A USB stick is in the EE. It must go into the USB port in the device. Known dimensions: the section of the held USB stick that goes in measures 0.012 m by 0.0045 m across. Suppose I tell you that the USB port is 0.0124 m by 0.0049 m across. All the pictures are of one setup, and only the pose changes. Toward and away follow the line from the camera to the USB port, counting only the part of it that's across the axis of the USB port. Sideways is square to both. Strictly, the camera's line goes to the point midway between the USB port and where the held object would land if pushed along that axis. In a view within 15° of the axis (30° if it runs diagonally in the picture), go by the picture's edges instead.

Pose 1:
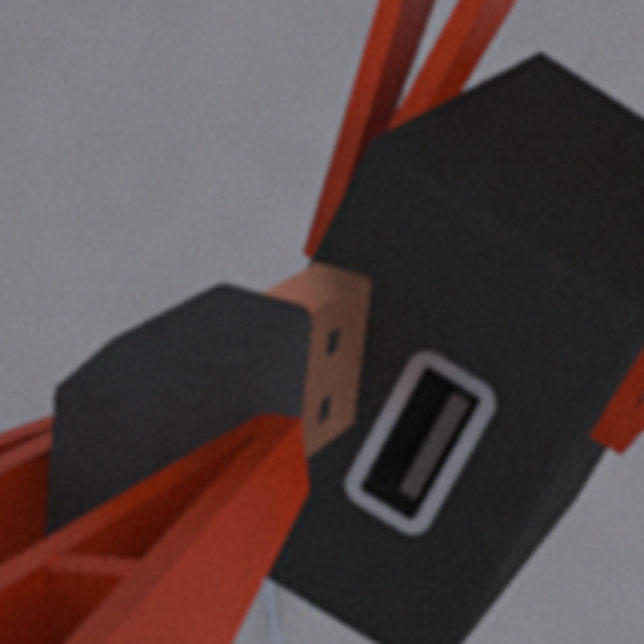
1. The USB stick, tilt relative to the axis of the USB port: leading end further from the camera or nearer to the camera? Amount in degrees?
1° nearer

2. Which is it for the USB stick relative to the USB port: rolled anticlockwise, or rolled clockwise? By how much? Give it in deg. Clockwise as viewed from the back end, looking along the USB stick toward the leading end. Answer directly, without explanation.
19° anticlockwise

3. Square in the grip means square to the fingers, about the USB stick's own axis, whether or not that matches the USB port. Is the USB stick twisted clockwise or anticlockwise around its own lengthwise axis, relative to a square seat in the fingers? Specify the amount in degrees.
11° clockwise

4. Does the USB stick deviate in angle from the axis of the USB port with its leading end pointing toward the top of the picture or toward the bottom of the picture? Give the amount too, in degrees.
2° down

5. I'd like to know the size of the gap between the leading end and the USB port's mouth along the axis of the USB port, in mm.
0.3

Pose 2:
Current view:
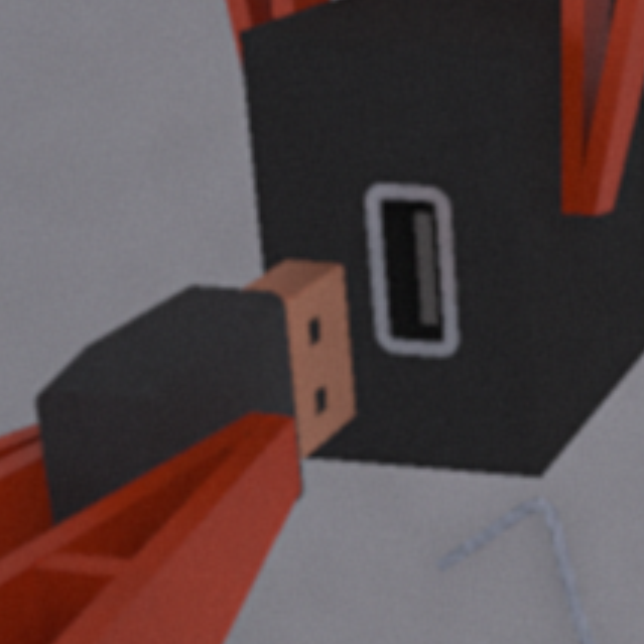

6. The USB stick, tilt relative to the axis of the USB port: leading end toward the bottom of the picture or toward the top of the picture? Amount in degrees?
0°

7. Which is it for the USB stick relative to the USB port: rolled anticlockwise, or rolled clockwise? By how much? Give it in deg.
0°

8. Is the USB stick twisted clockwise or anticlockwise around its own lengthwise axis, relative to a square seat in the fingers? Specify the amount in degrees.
0°

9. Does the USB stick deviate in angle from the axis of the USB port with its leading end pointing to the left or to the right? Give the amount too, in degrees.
0°

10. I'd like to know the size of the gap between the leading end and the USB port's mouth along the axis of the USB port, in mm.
18.1

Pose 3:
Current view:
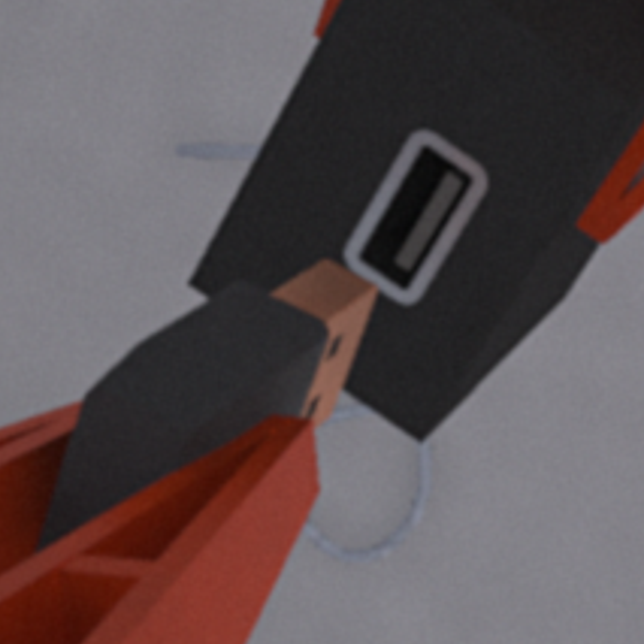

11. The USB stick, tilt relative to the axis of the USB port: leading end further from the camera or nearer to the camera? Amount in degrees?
3° further

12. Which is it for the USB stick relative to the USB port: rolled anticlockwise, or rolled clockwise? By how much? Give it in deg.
10° anticlockwise

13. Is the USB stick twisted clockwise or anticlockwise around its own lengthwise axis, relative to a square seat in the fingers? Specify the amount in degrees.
23° clockwise

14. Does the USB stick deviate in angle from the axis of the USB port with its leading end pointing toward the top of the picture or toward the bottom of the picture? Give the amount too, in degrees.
1° down

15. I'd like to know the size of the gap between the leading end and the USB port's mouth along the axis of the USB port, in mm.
16.1

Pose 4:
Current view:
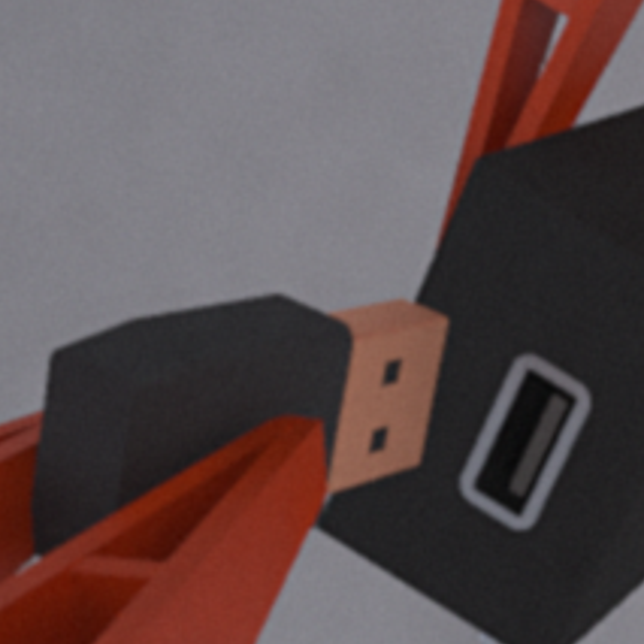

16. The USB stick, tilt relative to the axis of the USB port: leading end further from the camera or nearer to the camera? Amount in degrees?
5° nearer

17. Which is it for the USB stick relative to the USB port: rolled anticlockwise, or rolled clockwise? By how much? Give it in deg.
13° anticlockwise

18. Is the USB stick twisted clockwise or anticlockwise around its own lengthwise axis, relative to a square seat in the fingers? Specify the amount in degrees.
14° clockwise

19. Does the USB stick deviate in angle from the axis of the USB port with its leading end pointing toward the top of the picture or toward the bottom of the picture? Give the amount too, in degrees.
8° down

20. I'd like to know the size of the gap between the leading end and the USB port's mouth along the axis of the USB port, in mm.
12.5
